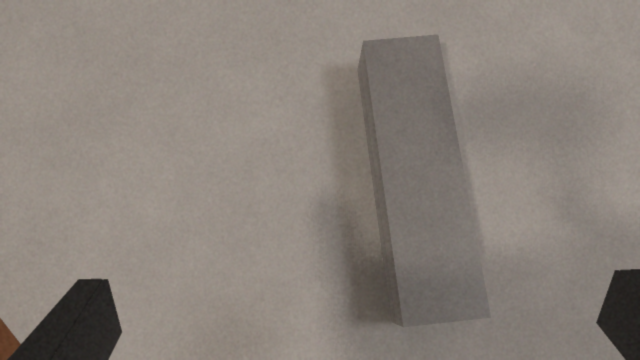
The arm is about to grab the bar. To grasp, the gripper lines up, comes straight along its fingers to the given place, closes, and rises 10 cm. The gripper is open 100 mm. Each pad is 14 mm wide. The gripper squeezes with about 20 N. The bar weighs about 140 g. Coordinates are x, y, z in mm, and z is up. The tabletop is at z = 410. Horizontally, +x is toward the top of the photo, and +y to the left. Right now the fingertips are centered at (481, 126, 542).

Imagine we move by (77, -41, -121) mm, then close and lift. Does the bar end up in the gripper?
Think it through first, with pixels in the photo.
Open fingertips: (316, 140) and (510, 138)
Their height above the table: 11 mm
Way in: clear.
The fingers overlap it by 31 mm from their tips.
Width at the pads: 38 mm
Once gripped, the pads press on it head-on.
Weight: about 140 g
Center of mass: (415, 176)
The pads can hold that.
Answer: Yes

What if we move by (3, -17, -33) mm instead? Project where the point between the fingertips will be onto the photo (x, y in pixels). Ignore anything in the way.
(411, 286)

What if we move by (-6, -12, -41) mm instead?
(389, 318)

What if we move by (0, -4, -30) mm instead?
(365, 298)
